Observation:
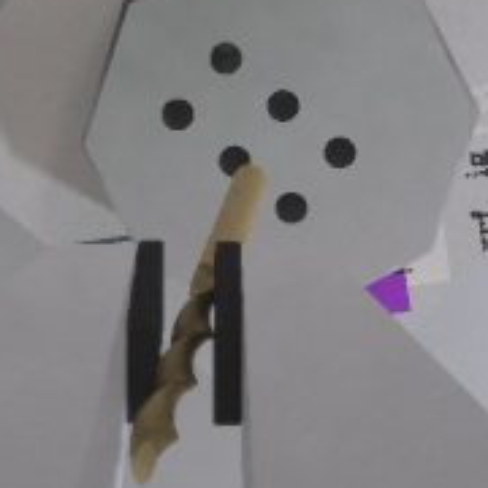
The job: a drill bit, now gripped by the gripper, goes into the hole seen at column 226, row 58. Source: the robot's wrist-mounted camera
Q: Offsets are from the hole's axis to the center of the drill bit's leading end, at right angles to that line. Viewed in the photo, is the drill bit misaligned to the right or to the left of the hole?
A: Right

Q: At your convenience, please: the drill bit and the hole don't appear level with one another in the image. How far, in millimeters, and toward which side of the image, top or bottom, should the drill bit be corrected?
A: Toward the top, 4 mm

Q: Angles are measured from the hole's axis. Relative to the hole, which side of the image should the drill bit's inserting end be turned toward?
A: Left

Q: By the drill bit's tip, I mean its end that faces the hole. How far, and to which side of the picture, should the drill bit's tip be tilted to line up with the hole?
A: 8° to the left

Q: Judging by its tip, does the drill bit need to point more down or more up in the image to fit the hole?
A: down

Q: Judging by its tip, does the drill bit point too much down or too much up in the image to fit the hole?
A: up

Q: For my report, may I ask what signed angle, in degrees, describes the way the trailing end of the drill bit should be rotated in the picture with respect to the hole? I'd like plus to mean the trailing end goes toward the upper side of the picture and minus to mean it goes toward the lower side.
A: +5°
